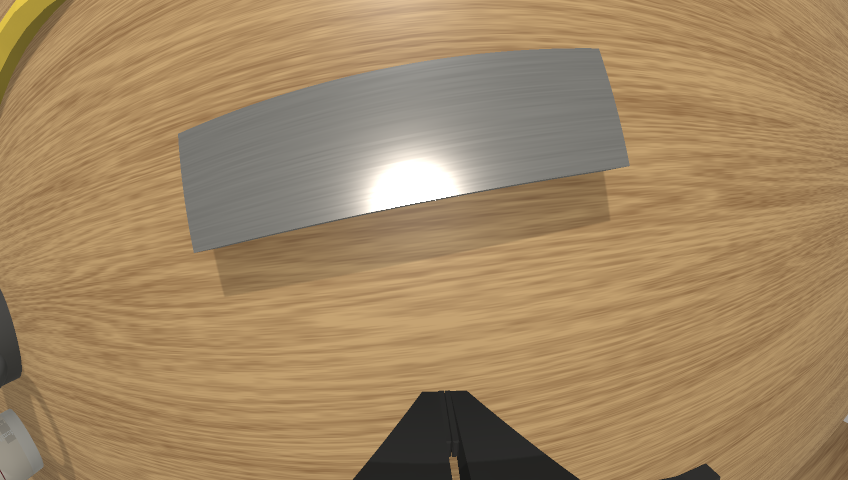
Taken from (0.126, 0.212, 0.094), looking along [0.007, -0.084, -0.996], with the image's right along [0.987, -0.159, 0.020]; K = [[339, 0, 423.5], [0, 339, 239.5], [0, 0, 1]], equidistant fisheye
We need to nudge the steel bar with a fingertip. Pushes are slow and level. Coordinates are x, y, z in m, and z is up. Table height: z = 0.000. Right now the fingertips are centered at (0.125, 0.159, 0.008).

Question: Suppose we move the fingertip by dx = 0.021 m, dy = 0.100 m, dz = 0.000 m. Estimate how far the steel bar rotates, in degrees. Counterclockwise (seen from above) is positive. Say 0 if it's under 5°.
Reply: 41
